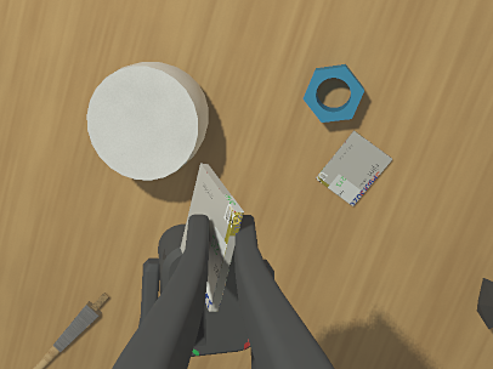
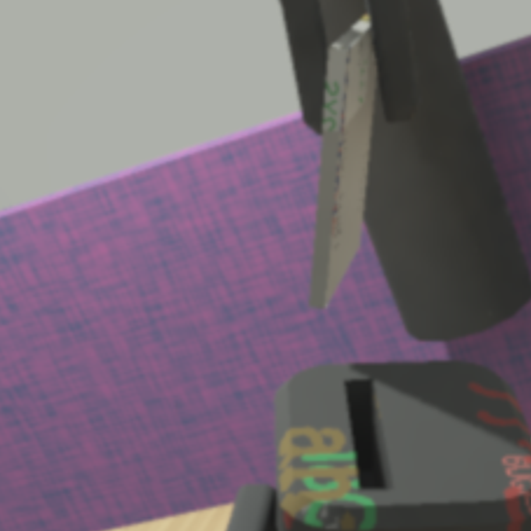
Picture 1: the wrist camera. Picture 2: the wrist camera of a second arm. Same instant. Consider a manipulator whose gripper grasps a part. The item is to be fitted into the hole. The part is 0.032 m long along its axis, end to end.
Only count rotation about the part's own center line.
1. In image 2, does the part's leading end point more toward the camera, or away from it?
away
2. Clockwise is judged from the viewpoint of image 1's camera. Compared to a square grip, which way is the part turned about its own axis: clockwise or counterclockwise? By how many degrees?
14° clockwise
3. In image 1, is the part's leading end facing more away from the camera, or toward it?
away
